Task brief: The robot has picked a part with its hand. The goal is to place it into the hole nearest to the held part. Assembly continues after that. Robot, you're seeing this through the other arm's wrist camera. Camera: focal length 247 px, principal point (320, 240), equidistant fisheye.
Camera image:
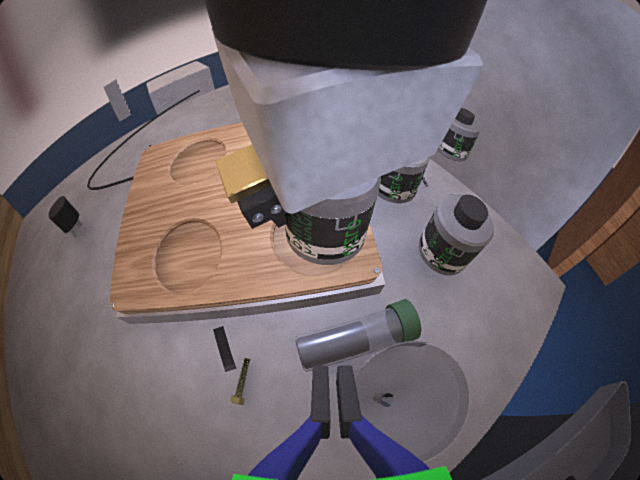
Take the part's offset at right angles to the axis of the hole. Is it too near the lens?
Yes
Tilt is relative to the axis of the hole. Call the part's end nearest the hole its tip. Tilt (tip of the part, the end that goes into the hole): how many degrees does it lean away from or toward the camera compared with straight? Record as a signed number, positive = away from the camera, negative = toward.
-13°
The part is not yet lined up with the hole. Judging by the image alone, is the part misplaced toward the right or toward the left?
Toward the right
